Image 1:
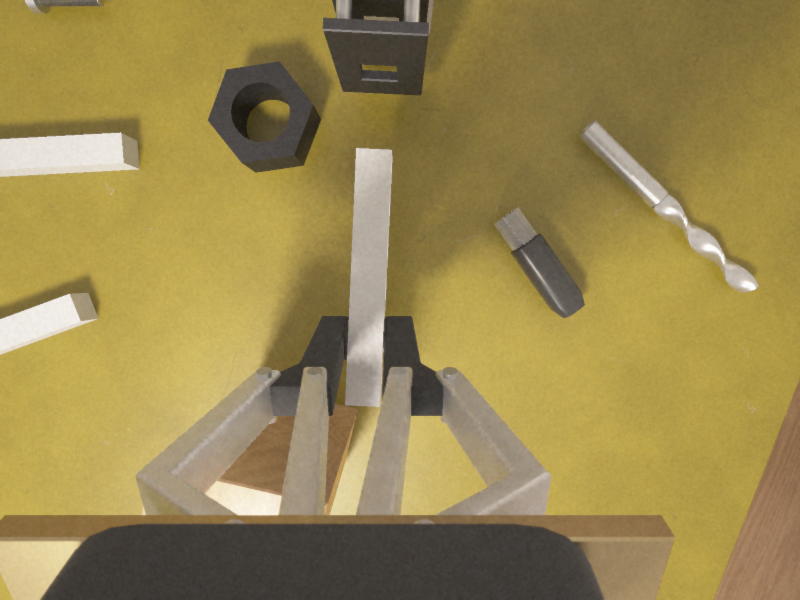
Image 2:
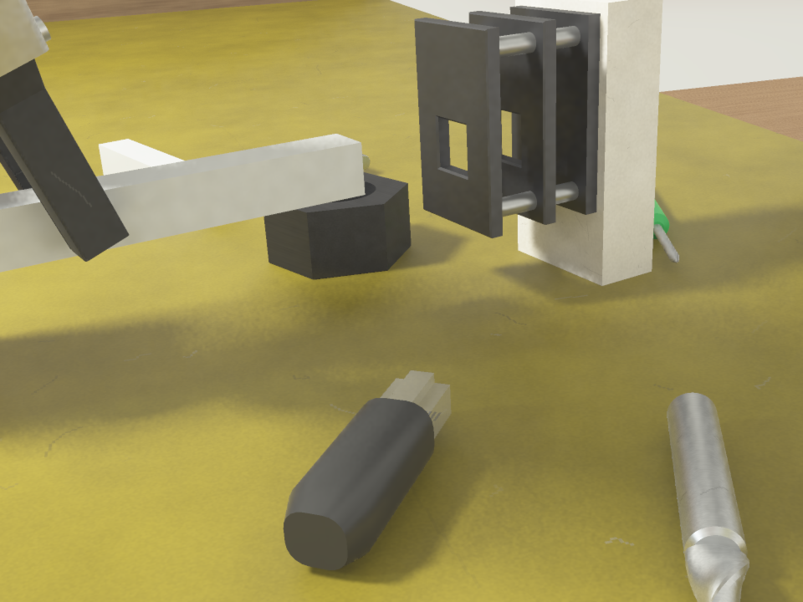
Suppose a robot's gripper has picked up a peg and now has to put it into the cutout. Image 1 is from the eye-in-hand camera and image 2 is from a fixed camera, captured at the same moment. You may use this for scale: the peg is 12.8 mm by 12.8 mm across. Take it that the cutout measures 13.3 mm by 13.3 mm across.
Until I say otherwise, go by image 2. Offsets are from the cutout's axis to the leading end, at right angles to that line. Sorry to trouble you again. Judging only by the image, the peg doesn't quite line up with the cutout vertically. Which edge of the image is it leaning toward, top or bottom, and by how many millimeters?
Top, 0.8 mm
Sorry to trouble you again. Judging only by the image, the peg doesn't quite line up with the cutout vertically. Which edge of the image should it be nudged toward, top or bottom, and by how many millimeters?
Bottom, 0.8 mm
